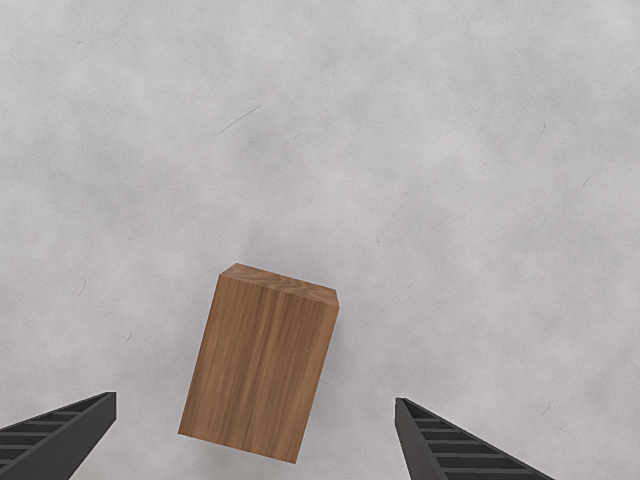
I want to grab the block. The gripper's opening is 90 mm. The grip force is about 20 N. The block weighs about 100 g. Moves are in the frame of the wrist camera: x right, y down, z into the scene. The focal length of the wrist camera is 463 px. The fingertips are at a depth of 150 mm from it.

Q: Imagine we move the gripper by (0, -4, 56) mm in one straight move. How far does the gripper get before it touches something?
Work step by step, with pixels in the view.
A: Path of the gripper's tip: (256, 408) to (272, 353)
Height above the table: 96 mm to 40 mm
Nothing is in the way.
Answer: All the way

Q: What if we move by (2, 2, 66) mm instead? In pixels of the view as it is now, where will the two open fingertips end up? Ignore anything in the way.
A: (183, 359) and (375, 363)

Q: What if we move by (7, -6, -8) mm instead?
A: (128, 393) and (422, 399)

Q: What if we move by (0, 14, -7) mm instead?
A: (106, 460) and (398, 465)

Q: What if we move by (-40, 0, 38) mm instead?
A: (57, 371) and (280, 376)

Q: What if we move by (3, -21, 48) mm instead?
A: (172, 316) and (383, 320)
